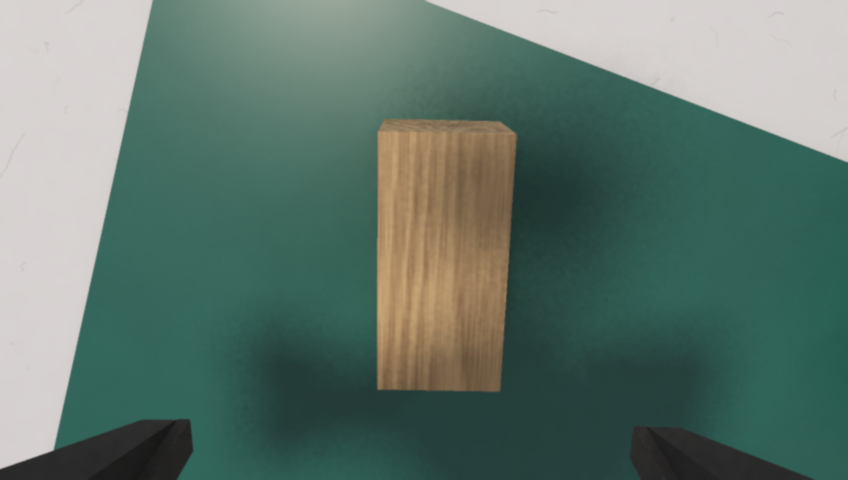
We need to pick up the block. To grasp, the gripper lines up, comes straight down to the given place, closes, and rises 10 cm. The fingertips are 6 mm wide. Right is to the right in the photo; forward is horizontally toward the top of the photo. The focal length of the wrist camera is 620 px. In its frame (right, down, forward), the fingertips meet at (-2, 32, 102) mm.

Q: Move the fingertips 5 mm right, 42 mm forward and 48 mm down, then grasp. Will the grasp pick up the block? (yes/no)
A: yes

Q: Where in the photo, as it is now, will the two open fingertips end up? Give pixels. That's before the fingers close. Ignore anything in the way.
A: (271, 139) and (597, 146)

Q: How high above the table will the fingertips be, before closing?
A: 8 mm

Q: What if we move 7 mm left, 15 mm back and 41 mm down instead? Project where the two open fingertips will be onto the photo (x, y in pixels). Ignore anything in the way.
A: (232, 386) and (539, 391)

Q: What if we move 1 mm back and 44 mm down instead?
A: (259, 328) and (569, 333)

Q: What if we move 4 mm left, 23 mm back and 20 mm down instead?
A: (219, 474) and (569, 479)

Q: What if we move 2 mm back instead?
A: (194, 444) and (629, 451)

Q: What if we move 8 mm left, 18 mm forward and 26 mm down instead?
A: (187, 275) and (554, 282)

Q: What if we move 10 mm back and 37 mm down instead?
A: (254, 379) and (573, 384)

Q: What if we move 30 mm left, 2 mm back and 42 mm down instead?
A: (124, 336) and (439, 341)

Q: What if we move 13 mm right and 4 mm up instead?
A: (267, 449) and (722, 456)
